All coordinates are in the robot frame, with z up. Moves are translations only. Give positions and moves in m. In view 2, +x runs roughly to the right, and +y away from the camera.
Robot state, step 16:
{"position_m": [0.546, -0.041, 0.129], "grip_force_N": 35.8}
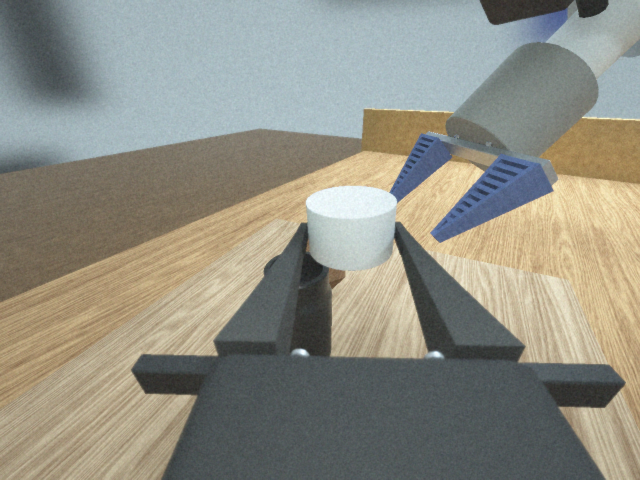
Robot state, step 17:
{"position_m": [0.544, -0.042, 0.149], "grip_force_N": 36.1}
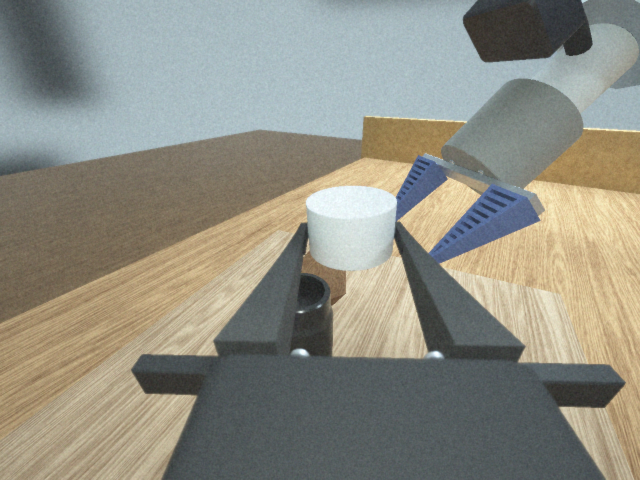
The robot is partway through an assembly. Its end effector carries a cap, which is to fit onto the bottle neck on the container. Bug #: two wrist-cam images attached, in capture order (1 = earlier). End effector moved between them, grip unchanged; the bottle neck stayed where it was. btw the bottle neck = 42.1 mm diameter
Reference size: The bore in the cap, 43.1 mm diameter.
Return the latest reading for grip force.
36.1 N

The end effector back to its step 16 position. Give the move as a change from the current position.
[0.002, 0.001, -0.020]
